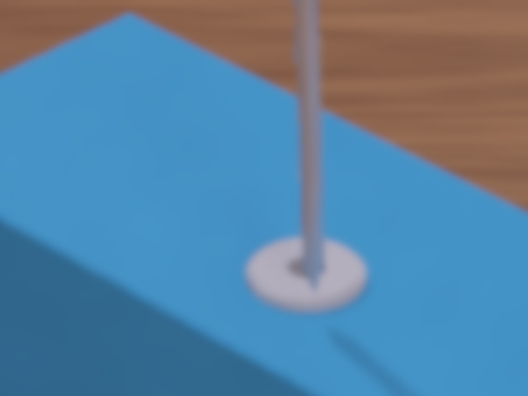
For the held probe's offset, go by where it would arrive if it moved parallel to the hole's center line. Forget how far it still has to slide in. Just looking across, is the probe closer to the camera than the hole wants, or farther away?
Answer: closer
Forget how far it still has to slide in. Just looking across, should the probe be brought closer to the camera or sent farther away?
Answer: farther away
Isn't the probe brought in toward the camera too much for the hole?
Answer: Yes
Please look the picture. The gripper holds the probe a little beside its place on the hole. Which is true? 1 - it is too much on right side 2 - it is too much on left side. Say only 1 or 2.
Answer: 1
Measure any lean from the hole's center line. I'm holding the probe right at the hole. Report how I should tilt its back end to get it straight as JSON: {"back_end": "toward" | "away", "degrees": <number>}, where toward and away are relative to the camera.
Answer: {"back_end": "toward", "degrees": 7}
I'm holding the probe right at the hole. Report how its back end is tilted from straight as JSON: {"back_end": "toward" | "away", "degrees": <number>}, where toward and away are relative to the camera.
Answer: {"back_end": "away", "degrees": 7}
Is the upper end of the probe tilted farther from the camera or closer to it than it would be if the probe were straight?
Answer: farther
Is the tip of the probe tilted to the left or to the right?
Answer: The tip is tilted to the right.
